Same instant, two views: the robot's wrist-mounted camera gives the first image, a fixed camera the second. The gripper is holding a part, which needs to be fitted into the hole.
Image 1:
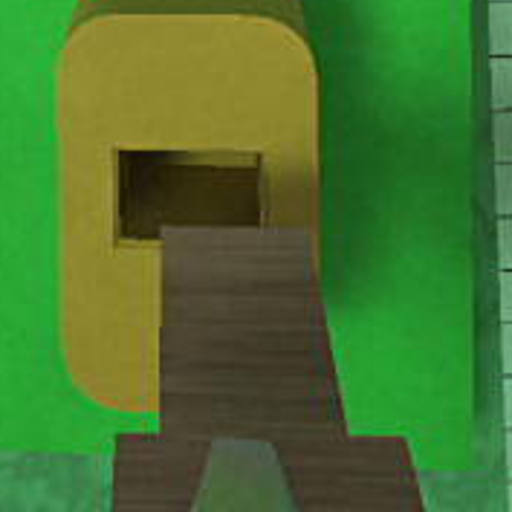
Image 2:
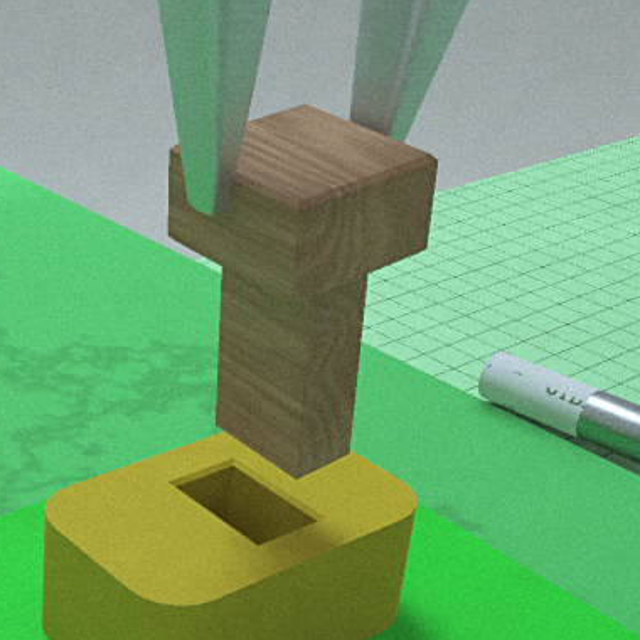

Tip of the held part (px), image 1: (234, 266)
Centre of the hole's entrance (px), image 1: (190, 199)
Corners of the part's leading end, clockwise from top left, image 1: (160, 226), (308, 227), (308, 307), (162, 305)
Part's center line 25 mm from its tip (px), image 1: (248, 421)
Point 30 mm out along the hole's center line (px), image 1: (187, 334)
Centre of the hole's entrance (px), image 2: (245, 499)
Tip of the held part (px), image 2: (281, 439)
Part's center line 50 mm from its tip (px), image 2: (298, 194)
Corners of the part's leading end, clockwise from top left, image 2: (215, 424), (267, 401), (349, 453), (296, 480)
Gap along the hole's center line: 17 mm
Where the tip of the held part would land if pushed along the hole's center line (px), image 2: (271, 515)
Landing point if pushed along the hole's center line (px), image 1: (231, 197)

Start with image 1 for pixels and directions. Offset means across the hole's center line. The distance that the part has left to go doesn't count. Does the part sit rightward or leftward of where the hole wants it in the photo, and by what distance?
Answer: Rightward, 7 mm

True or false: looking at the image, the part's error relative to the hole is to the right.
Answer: True

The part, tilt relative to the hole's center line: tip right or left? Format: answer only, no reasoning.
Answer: Left

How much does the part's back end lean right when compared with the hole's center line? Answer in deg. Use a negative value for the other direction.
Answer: 2

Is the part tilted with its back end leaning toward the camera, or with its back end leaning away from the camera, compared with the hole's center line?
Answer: Away

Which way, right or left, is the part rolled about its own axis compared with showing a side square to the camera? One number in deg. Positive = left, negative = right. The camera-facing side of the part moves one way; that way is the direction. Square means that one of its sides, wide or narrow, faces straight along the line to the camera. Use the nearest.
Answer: -4

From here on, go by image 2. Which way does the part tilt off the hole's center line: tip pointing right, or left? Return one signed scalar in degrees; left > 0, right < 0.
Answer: -2

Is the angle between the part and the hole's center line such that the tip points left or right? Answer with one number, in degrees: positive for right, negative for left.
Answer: 2
